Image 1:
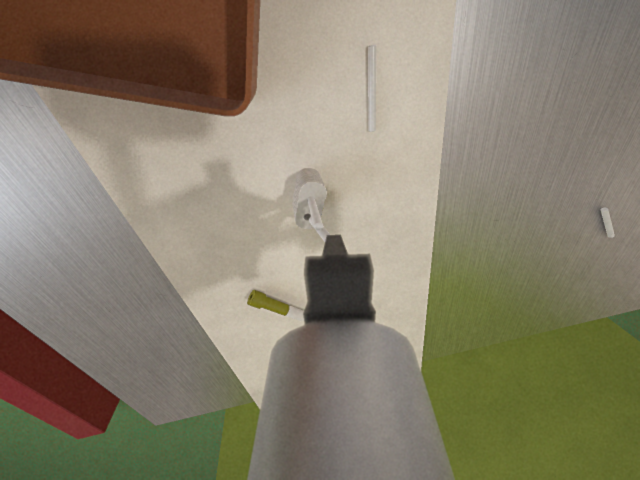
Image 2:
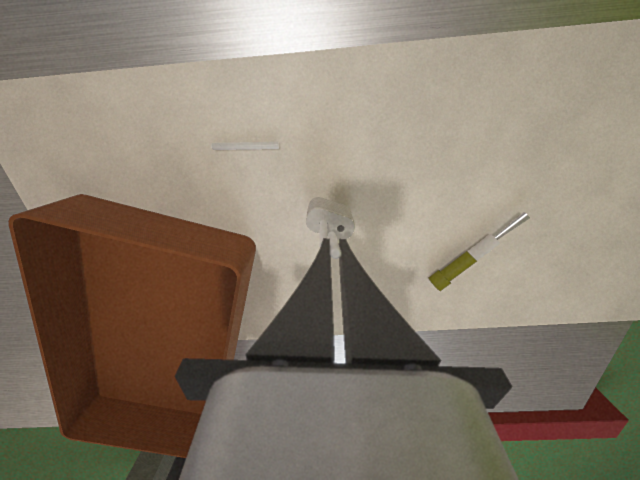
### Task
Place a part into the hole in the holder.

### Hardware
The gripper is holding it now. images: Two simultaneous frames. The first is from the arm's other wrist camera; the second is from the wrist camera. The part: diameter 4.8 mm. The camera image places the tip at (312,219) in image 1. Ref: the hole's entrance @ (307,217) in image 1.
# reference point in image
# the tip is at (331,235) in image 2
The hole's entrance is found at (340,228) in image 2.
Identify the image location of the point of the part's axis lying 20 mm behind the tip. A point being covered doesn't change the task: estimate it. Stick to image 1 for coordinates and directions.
(325,235)
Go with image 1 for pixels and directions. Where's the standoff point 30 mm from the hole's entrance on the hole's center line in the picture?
(313,241)
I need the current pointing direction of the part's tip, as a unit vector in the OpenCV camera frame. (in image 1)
[-0.37, -0.50, 0.78]
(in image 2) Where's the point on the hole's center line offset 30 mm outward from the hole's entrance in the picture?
(343,248)
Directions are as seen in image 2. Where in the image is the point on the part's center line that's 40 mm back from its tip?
(335,250)
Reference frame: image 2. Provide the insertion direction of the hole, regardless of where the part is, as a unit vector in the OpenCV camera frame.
[0.01, -0.43, 0.90]
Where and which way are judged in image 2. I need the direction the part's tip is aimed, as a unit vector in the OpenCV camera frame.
[0.00, -0.21, 0.98]
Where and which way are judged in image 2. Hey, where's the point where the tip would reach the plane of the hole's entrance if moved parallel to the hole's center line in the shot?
(331,225)
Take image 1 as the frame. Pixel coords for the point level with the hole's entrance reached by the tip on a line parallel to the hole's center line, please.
(309,207)
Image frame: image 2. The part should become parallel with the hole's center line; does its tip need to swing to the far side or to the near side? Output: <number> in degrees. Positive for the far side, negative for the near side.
-13
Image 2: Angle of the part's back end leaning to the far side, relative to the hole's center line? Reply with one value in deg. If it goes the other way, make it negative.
-13
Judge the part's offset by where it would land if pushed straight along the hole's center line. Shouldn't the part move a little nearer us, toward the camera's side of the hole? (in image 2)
No
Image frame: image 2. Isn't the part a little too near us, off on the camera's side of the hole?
Yes
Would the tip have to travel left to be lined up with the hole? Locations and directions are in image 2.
no
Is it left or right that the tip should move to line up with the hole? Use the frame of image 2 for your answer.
right
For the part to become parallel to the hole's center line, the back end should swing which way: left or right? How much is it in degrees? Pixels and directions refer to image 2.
left, 2°
